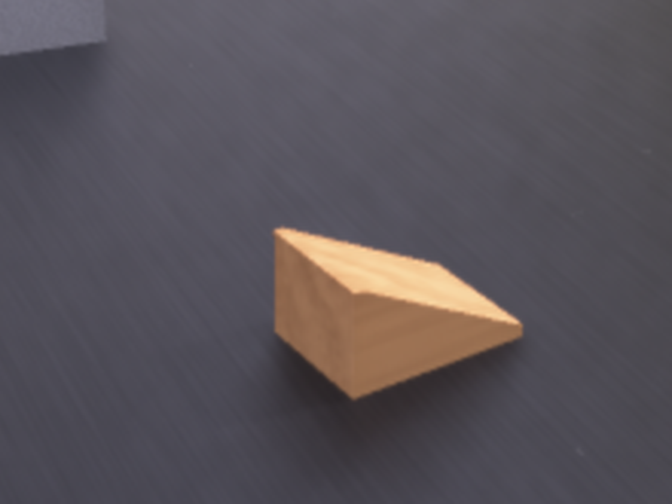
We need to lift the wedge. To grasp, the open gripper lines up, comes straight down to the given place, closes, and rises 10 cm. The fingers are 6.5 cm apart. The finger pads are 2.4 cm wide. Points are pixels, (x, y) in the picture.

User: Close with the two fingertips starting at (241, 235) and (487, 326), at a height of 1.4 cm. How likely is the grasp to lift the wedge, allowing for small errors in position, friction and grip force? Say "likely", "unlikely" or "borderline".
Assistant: borderline
